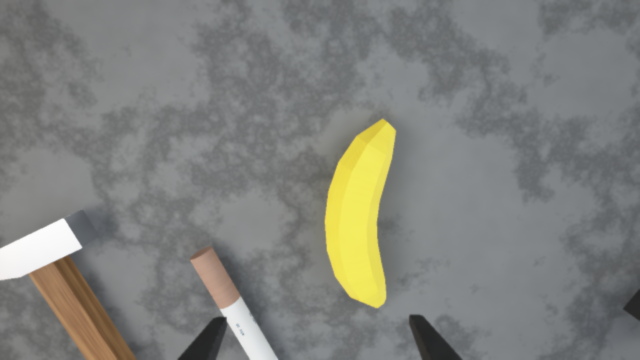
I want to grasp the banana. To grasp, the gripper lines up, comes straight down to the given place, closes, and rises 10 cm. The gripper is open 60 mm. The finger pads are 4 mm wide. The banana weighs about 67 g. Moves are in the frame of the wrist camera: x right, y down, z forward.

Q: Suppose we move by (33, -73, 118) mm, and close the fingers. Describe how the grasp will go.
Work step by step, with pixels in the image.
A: Open fingertips: (323, 137) and (420, 136)
Their height above the table: 12 mm
Way in: clear.
The fingers overlap it by 9 mm from their tips.
They meet a corner or a slope.
That's too steep for friction to hold.
Answer: It slips out of the fingers as they lift.
